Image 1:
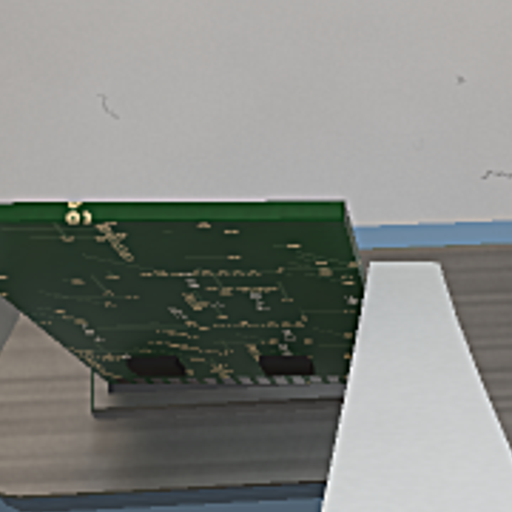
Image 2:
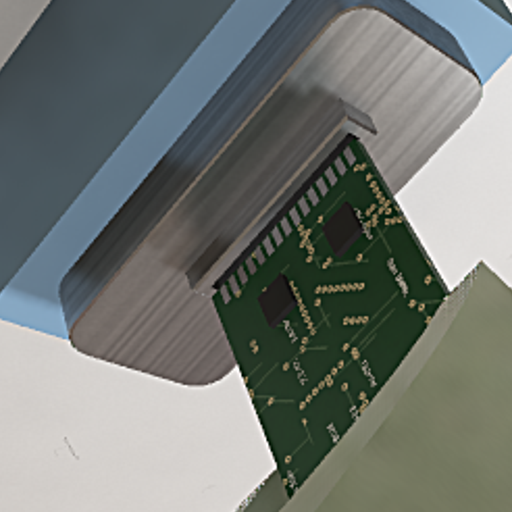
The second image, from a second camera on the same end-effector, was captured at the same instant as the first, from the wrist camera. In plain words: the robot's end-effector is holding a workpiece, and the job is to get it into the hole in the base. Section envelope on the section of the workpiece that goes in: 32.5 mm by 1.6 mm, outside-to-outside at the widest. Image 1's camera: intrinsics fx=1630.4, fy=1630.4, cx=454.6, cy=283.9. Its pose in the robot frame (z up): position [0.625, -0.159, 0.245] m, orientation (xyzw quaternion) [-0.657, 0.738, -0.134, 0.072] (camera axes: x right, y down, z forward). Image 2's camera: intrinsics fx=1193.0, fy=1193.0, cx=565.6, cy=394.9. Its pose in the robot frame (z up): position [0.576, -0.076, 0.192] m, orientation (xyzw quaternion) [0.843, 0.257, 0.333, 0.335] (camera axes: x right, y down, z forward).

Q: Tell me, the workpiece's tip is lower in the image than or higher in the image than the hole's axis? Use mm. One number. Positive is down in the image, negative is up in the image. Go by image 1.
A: 0.2
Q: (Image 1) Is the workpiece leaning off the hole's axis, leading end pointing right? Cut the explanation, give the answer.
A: Yes
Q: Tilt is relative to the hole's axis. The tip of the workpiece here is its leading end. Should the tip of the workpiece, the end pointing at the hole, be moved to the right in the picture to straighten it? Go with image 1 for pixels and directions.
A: No
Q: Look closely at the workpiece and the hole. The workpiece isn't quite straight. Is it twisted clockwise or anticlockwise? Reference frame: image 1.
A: clockwise
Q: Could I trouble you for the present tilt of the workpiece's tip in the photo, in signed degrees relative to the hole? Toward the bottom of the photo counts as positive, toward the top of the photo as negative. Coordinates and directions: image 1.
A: -3°
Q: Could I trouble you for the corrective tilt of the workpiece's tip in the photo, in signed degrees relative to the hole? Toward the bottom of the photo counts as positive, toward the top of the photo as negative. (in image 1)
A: +3°
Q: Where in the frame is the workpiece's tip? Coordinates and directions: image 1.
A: [250, 377]
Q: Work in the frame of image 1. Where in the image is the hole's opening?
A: [251, 378]
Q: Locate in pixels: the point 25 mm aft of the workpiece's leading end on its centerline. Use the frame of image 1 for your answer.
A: [216, 330]
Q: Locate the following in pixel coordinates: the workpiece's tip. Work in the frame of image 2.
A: [285, 221]
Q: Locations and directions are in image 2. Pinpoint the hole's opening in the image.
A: [283, 215]
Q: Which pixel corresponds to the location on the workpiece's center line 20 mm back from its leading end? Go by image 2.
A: [325, 306]
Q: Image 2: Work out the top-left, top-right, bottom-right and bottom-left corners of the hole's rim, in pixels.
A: [349, 132], [360, 138], [222, 291], [210, 287]
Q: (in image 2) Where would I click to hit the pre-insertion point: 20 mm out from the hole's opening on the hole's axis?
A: [320, 310]
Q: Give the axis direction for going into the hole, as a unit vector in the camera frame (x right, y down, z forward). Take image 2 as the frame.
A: [-0.39, -0.74, 0.55]
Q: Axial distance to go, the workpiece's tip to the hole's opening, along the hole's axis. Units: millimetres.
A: 1.6 mm
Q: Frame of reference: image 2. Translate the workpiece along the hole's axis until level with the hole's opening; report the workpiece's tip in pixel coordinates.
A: [282, 214]
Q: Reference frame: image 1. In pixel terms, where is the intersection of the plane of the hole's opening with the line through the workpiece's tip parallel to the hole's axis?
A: [251, 380]
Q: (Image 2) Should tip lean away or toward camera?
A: toward
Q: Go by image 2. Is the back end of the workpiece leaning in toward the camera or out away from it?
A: toward
